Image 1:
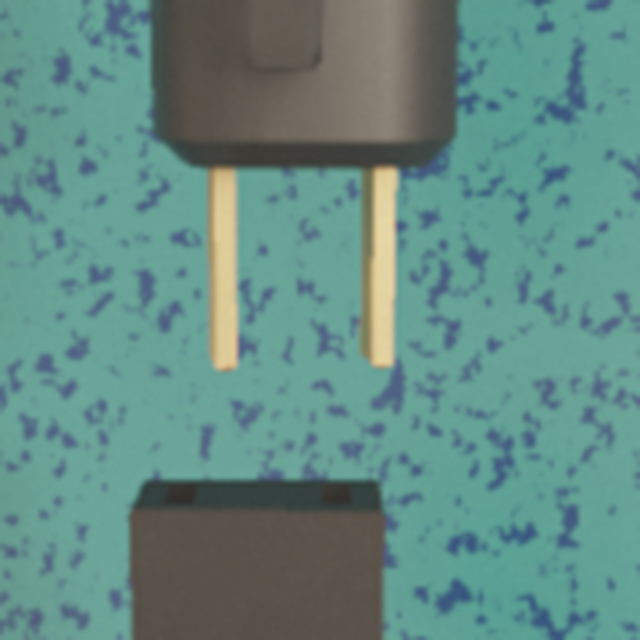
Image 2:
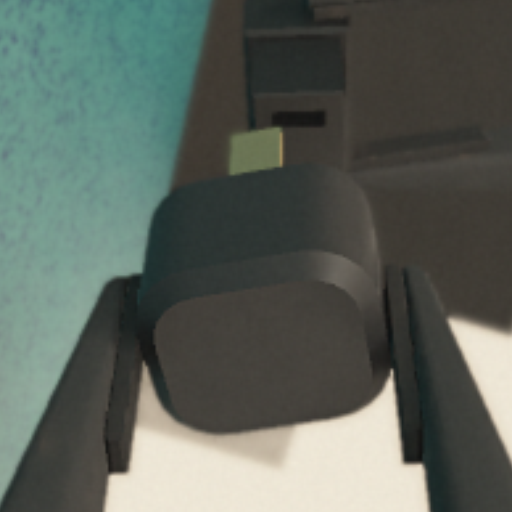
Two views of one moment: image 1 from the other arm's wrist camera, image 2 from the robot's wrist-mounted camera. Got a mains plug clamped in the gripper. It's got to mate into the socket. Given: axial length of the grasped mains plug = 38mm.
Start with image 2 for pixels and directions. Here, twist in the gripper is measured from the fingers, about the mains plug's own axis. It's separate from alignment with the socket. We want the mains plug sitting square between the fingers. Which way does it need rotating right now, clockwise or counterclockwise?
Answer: It needs rotating clockwise, by 8.7°.
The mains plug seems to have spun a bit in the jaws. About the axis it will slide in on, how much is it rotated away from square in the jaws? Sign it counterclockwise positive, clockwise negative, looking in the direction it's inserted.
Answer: 8.7°
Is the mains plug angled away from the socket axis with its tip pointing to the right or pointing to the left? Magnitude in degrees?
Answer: 0.0 degrees
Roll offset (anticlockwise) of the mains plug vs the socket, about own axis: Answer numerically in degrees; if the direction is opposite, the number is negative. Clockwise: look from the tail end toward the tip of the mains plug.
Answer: 8.7
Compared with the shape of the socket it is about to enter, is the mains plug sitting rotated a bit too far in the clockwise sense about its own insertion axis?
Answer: No
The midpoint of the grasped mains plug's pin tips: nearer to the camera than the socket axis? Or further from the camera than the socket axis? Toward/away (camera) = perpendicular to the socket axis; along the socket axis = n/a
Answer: Nearer
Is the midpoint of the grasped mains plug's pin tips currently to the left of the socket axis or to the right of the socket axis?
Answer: Left
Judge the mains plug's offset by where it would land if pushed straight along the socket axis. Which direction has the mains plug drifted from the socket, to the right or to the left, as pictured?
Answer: It has drifted to the left.
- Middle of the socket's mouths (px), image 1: (259, 494)
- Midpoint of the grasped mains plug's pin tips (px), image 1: (299, 364)
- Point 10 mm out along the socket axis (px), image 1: (258, 371)
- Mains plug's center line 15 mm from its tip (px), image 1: (299, 175)
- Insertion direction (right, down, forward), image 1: [0.00, 0.95, 0.32]
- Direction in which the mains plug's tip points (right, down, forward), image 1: [0.00, 0.95, 0.32]
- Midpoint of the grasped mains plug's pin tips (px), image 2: (267, 178)
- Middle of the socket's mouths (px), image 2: (300, 161)
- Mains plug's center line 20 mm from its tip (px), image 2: (265, 263)
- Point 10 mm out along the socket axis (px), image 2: (301, 199)
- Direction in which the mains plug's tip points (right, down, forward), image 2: [-0.01, -0.56, 0.83]
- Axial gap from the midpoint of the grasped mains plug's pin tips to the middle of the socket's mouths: 9.9 mm
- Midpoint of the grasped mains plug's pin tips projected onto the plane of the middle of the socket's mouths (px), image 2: (267, 141)
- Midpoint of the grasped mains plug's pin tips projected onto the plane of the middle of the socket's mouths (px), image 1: (299, 482)
